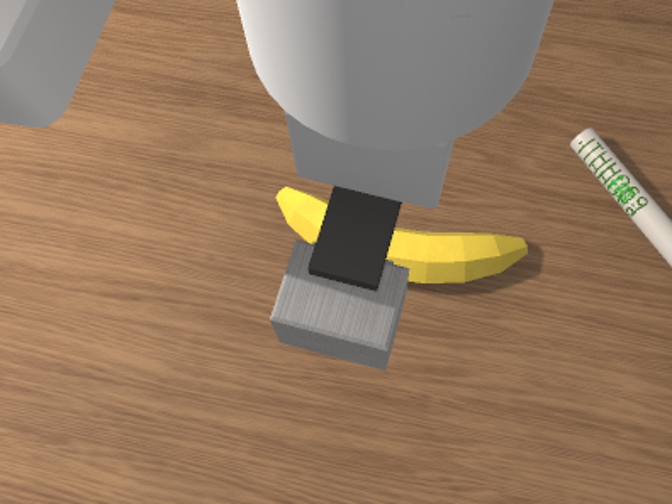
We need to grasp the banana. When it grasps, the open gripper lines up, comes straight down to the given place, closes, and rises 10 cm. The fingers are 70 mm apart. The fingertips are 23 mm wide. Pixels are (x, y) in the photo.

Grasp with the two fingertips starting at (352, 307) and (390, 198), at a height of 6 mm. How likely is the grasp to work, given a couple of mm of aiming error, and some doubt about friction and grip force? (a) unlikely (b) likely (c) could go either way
b
